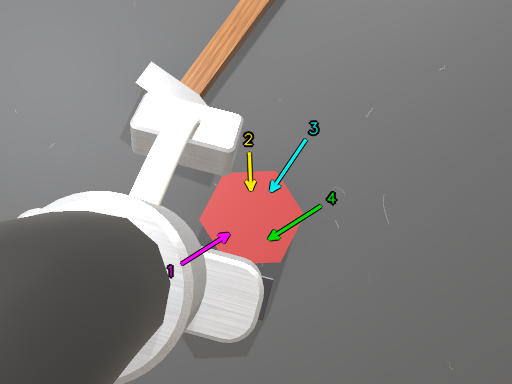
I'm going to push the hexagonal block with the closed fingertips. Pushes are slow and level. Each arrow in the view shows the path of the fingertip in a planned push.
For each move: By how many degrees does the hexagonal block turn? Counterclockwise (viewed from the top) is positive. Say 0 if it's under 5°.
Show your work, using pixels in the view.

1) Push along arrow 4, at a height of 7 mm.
Center of mass: (252, 218)
Path: (320, 206) to (269, 238)
Looking along the push, its line passes 23 mm left of the center of mass.
Pushing on the left turns it clockwise.
Answer: -32
